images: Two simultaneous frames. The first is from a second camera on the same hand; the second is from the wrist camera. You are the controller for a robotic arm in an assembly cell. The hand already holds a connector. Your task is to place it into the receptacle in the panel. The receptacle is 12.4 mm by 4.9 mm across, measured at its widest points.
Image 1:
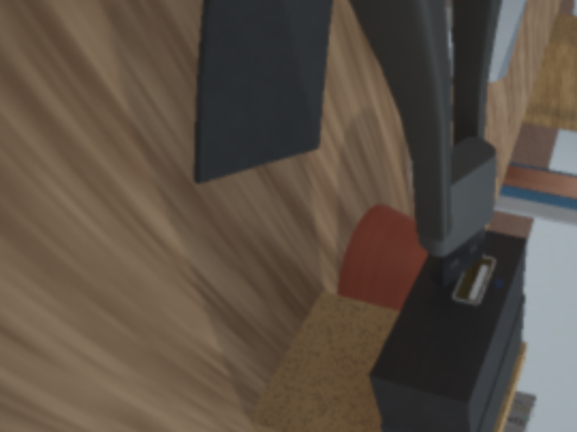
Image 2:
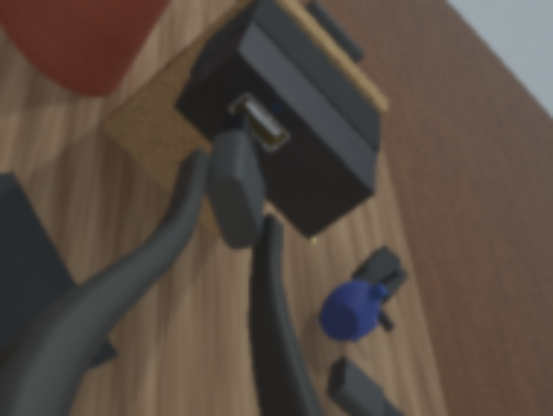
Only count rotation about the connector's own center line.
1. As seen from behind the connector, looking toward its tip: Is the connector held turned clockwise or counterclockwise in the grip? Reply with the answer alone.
clockwise
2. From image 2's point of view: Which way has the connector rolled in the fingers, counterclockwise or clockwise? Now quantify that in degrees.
clockwise, 27 degrees
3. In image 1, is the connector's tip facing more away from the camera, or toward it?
away
